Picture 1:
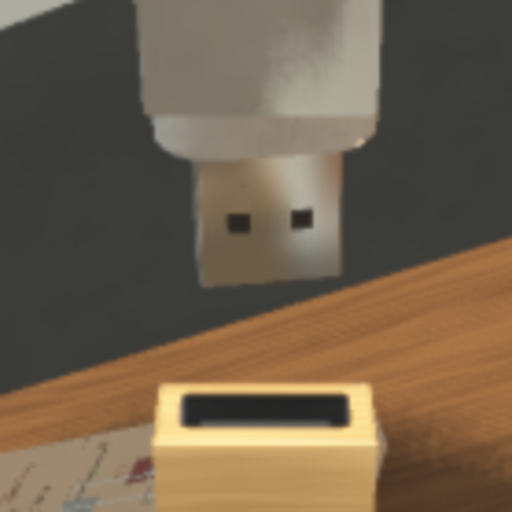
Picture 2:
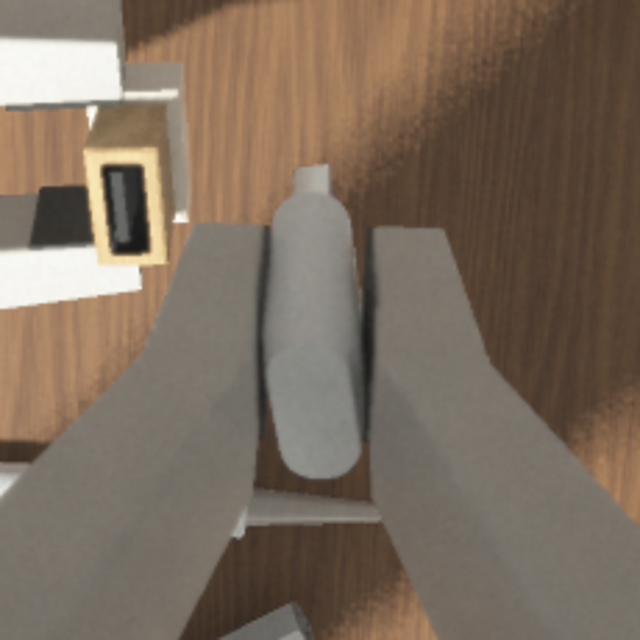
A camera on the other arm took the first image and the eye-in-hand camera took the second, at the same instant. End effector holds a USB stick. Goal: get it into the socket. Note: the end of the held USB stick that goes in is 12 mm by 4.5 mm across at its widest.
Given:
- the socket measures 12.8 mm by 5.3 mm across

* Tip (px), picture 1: (267, 271)
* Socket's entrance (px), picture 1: (264, 410)
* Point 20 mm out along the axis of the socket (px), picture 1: (264, 145)
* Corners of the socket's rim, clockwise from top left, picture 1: (180, 392), (349, 392), (352, 428), (177, 428)
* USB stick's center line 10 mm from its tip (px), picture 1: (266, 160)
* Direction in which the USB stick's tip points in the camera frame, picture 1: [0.01, 0.77, 0.64]
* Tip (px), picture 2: (318, 209)
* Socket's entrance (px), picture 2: (126, 210)
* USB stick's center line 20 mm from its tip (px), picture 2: (316, 299)
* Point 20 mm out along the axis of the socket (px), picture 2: (105, 302)
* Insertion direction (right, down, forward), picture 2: [-0.04, -0.52, 0.85]
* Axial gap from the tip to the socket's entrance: 0 mm
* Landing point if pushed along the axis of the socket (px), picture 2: (318, 208)
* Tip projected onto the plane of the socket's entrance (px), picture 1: (267, 275)

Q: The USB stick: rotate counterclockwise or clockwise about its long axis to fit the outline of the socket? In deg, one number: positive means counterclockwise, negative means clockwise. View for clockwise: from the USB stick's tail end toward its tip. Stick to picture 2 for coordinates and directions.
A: -7

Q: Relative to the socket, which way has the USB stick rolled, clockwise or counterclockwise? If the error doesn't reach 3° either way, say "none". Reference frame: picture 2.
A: Counterclockwise

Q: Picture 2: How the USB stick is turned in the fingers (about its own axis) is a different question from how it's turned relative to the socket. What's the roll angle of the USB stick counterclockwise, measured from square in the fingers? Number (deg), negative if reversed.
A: 9

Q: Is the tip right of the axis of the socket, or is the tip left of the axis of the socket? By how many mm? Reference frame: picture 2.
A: Right, 23 mm

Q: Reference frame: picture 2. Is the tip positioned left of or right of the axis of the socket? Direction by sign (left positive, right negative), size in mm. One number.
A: -23

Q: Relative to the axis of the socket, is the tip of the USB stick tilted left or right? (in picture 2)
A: Right

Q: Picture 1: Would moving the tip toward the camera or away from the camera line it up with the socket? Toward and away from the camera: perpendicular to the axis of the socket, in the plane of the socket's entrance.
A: Toward

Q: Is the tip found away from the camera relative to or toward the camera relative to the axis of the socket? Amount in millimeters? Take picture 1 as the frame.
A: Away, 23 mm
